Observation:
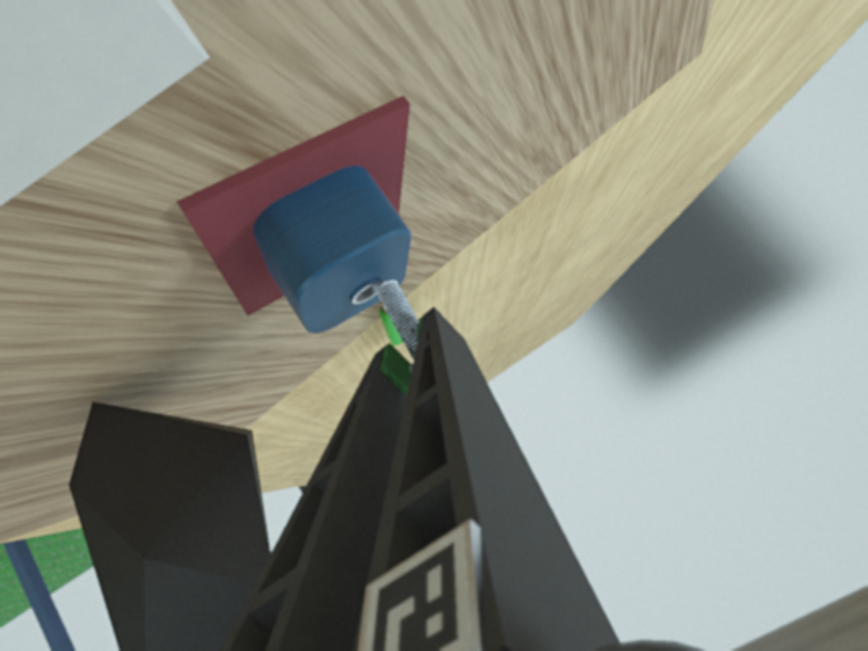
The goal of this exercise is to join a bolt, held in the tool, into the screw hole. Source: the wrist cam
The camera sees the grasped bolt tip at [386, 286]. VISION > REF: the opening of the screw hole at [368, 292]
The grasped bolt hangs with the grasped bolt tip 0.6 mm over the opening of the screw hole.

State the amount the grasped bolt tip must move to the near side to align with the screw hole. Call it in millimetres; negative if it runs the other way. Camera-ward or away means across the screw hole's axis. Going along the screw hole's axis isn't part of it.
3
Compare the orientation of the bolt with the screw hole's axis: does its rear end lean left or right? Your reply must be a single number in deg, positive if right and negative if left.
-5
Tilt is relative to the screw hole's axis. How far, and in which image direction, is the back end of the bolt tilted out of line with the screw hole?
5° to the left
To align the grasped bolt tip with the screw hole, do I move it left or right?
Left
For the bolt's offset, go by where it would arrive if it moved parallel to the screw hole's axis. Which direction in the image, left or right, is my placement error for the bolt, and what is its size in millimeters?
Right, 6 mm
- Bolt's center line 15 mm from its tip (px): [406, 324]
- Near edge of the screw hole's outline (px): [365, 289]
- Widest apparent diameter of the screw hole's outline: 29 px
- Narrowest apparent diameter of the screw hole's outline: 9 px
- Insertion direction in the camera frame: [-0.56, -0.80, 0.21]
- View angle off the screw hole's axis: 71°
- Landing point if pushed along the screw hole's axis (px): [385, 285]
